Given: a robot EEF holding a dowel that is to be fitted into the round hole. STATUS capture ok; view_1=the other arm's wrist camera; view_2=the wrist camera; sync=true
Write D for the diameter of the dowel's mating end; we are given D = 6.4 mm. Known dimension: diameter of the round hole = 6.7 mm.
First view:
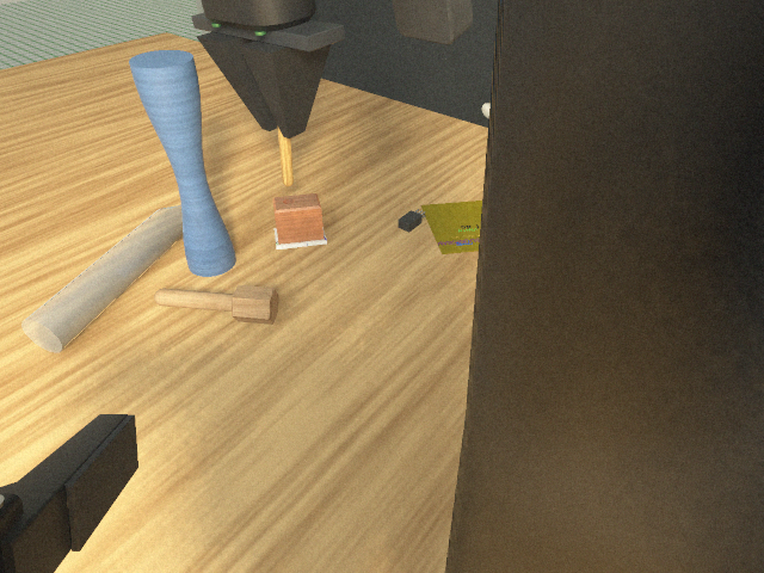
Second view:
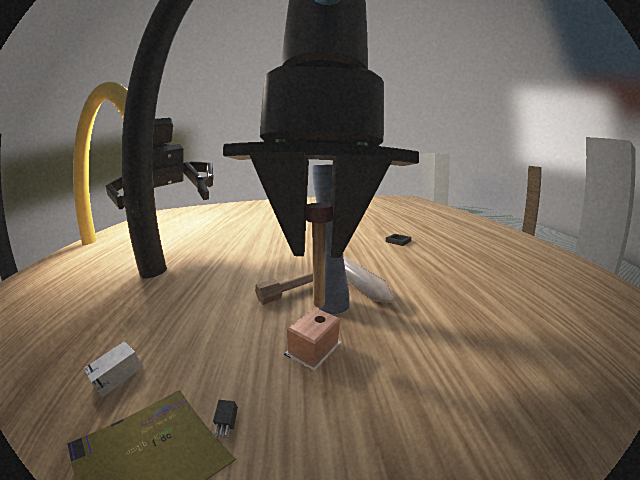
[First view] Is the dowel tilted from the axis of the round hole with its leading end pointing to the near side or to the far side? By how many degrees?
1 degree to the far side
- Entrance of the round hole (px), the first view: [288, 201]
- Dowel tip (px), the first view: [288, 185]
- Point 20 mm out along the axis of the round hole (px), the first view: [284, 168]
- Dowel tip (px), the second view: [319, 306]
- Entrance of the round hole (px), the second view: [320, 319]
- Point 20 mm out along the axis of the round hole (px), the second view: [321, 291]
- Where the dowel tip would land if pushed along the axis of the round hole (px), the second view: [318, 319]
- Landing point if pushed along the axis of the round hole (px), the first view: [290, 201]
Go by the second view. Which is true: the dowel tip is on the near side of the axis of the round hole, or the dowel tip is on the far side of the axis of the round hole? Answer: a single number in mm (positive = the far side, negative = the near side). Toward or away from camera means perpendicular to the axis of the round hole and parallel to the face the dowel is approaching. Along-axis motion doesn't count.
-0.5
